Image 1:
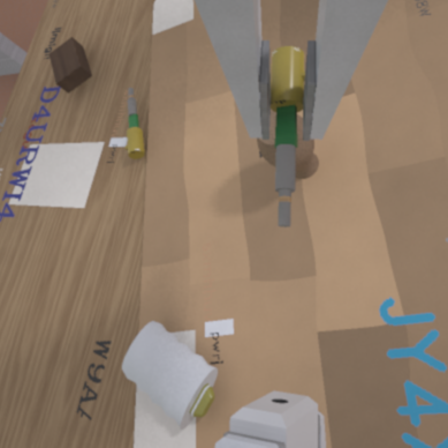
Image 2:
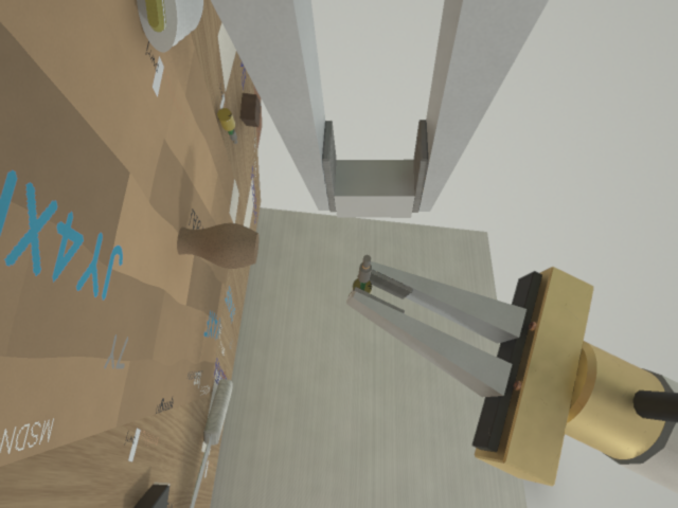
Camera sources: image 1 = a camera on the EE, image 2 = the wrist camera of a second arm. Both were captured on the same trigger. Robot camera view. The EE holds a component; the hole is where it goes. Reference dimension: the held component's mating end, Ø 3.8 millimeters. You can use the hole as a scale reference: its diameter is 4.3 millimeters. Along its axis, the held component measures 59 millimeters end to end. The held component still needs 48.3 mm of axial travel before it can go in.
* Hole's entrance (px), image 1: (279, 401)
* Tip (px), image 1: (284, 226)
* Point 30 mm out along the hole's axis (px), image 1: (282, 288)
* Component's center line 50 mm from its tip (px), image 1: (287, 77)
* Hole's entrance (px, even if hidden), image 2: (371, 204)
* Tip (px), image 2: (367, 258)
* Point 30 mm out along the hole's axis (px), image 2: (371, 241)
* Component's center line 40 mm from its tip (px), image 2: (362, 286)
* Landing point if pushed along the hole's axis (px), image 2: (366, 202)
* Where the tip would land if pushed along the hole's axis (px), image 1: (279, 399)
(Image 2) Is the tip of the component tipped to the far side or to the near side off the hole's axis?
Near side
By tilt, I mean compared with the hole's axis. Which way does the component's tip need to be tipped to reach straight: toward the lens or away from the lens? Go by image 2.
Away from the lens, by 2°.
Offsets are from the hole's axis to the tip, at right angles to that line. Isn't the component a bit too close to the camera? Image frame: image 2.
No
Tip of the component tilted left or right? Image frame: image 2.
Right
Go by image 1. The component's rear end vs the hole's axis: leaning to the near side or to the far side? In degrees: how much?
Far side, 5°
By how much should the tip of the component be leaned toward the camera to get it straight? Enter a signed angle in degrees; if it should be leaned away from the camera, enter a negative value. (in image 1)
-5°
